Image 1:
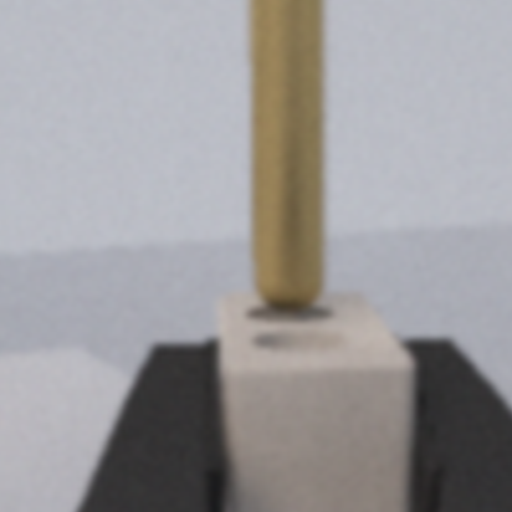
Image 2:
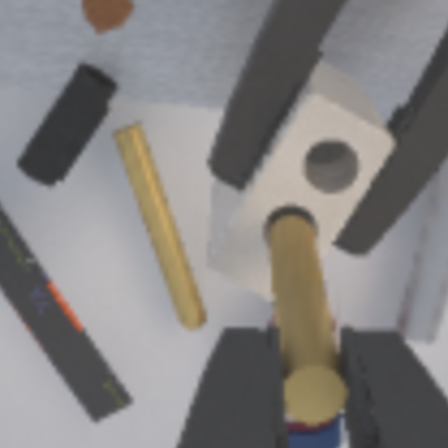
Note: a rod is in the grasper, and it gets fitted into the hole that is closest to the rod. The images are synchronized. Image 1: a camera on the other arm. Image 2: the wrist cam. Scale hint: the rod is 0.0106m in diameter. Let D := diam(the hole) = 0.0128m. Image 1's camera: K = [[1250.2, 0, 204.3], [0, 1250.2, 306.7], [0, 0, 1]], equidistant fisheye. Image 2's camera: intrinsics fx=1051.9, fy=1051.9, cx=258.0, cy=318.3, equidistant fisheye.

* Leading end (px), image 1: (289, 312)
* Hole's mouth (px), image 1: (289, 313)
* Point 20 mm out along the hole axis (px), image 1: (288, 174)
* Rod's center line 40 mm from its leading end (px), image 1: (286, 31)
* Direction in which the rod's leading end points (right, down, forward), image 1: [0.02, 0.98, 0.19]
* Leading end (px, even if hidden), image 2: (290, 231)
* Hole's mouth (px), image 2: (290, 231)
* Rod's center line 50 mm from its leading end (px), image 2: (303, 321)
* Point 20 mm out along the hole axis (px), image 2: (295, 262)
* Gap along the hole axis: 0.1 mm
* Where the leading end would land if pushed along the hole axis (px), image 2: (290, 231)
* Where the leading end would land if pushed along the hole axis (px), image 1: (289, 313)
